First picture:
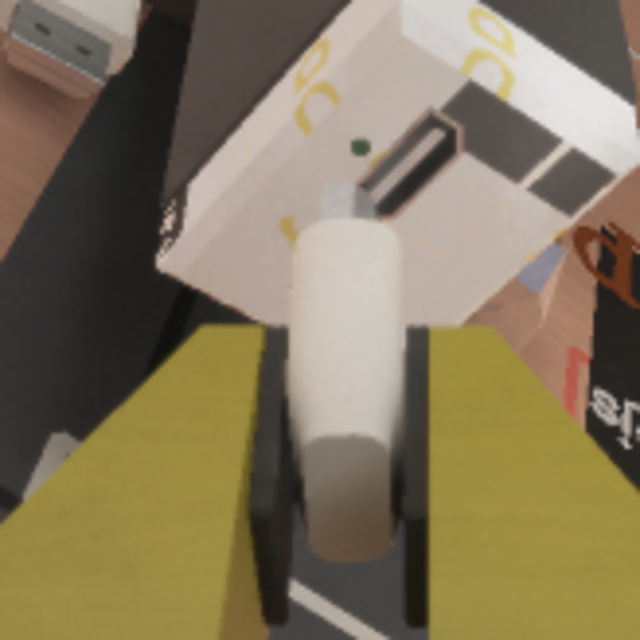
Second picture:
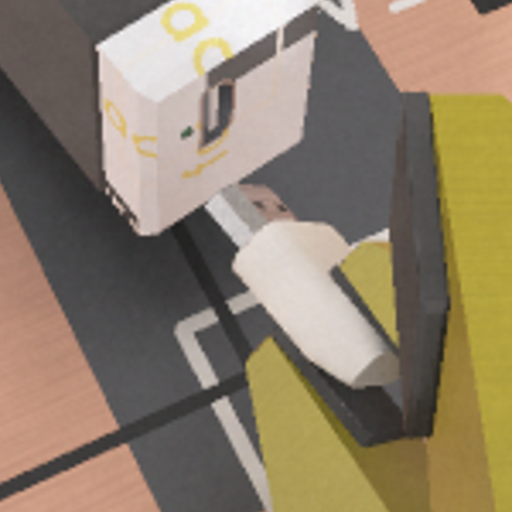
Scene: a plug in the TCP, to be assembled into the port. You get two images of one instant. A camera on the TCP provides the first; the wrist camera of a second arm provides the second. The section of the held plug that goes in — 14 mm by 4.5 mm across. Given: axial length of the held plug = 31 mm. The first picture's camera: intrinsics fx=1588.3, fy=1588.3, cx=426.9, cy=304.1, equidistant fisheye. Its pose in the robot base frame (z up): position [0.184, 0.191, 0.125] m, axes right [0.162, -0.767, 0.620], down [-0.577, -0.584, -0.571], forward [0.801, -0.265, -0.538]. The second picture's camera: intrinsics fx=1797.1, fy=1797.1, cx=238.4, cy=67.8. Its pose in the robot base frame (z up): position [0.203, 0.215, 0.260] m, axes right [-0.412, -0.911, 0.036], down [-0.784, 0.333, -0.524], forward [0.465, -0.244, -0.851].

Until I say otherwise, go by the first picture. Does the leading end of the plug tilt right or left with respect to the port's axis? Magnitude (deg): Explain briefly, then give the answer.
Leading end at (351, 240)
30 mm back along its center line: (348, 492)
If it were straight, that would be at (343, 497)
The difference has a component of 5.2 px right
At about 12.94 px/mm, that's 5.2 / 12.94 = 0.4 mm
Its tail end leans asin(0.4 / 30) = 1° that way, so its leading end points left
Answer: Left, 1 deg

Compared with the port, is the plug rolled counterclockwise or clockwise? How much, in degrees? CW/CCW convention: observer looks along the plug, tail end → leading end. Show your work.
Across its leading end, its midline runs from (326, 241) to (376, 240)
Matched to the port, that would run from (331, 229) to (371, 251)
So it's rolled about 38° counterclockwise
Answer: Counterclockwise, 38 deg

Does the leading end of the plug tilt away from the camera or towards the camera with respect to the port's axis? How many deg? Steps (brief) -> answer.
If it were straight, the plug would be seen about 41° from end-on
It's seen about 40° from end-on
Its tail end leans 41 - 40 = 1° towards the camera, so its leading end points away from the camera
Answer: Away, 1 deg

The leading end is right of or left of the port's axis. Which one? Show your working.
Leading end at (351, 240), port at (404, 172)
Gap along the axis ≈ 11.2 mm
Pushed straight in, it lands at (354, 163)
Its miss has a component of 50.1 px left
Scale that way ≈ 10.39 px/mm
Offset = 50.1 / 10.39 = 4.8 mm
Answer: Left

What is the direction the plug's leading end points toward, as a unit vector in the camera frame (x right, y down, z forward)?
[-0.03, -0.68, 0.74]

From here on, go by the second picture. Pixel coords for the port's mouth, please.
(217, 112)

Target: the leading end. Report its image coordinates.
(240, 195)

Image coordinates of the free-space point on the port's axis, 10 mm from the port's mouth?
(262, 164)

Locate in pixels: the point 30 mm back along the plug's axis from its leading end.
(383, 363)

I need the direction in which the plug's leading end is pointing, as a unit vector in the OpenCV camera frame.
[-0.60, -0.68, 0.42]

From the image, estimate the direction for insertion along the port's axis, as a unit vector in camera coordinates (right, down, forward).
[-0.60, -0.69, 0.40]

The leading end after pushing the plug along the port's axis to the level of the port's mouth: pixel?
(190, 136)
